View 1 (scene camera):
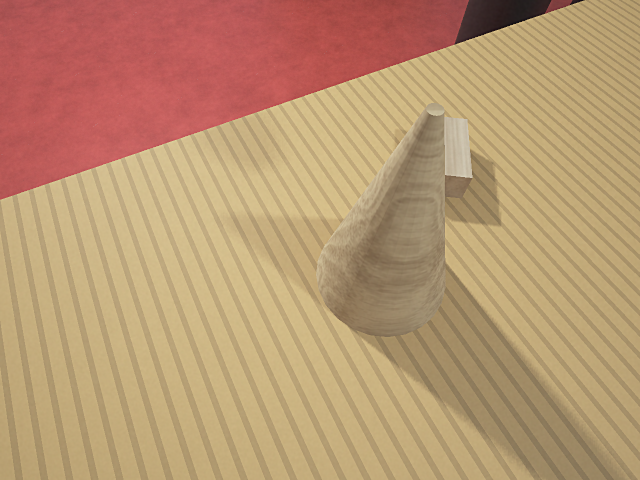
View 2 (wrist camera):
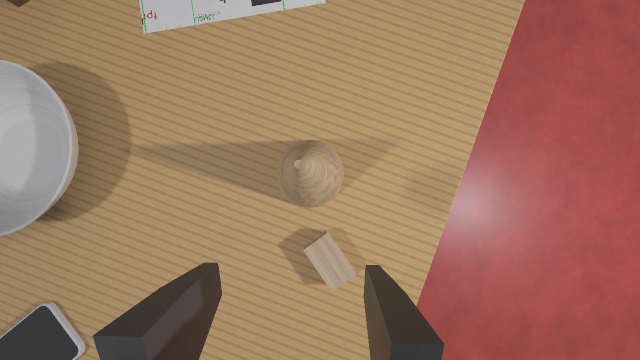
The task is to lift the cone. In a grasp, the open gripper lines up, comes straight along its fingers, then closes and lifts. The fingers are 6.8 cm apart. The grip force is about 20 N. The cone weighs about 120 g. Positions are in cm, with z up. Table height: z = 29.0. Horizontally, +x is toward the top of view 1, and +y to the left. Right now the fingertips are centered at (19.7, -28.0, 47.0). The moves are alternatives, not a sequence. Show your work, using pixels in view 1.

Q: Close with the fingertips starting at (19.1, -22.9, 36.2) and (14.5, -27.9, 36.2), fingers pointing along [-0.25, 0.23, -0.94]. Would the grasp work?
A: Open fingertips: (367, 131) and (491, 211)
Their height above the table: 7.2 cm
Way in: clear.
The fingers overlap it by 0.7 cm from their tips.
They only catch its edge, so the first finger pushes it aside.
Answer: No

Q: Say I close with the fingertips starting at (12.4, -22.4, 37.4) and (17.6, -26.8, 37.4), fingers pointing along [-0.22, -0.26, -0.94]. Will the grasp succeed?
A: Open fingertips: (370, 238) and (462, 137)
Their height above the table: 8.4 cm
Way in: clear.
The fingers overlap it by 3.7 cm from their tips.
Width at the pads: 2.8 cm
Once gripped, the pads press on it about 15° from head-on.
Weight: about 120 g
Center of mass: (390, 245)
The pads can hold that.
Answer: Yes.

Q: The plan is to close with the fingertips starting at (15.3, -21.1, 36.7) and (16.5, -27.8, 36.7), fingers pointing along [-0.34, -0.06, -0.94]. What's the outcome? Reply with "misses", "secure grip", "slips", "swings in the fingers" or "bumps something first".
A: Open fingertips: (331, 187) and (483, 167)
Their height above the table: 7.7 cm
Way in: clear.
The fingers overlap it by 2.5 cm from their tips.
Width at the pads: 2.9 cm
Once gripped, the pads press on it about 20° from head-on.
Weight: about 120 g
Center of mass: (390, 245)
The pads can hold that.
Answer: secure grip

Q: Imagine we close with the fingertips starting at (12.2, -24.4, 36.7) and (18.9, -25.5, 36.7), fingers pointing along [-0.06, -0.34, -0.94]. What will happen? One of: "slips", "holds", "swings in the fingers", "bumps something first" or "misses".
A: Open fingertips: (418, 252) and (424, 127)
Their height above the table: 7.7 cm
Way in: clear.
The fingers overlap it by 4.5 cm from their tips.
Width at the pads: 3.2 cm
Once gripped, the pads press on it about 15° from head-on.
Weight: about 120 g
Center of mass: (390, 245)
The pads can hold that.
Answer: holds
